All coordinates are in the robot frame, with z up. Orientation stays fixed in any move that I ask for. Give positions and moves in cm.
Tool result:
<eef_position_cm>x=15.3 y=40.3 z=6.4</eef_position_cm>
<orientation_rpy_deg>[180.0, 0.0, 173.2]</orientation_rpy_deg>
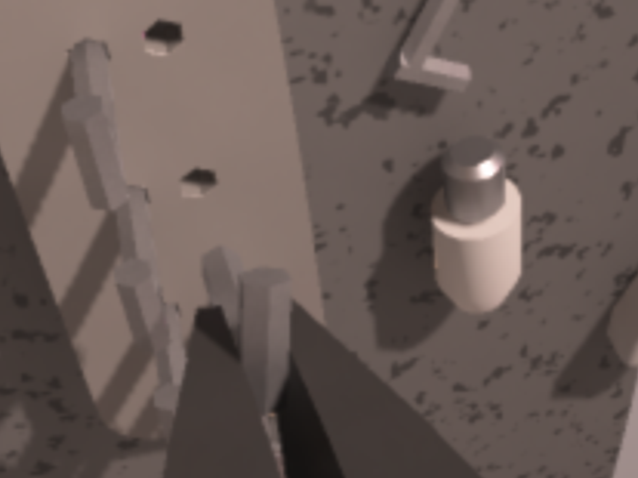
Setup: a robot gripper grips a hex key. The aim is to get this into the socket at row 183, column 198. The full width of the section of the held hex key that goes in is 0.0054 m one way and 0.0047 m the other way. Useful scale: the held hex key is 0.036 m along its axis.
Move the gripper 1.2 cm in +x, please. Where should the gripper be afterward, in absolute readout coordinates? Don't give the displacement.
x=16.5 y=40.3 z=6.4
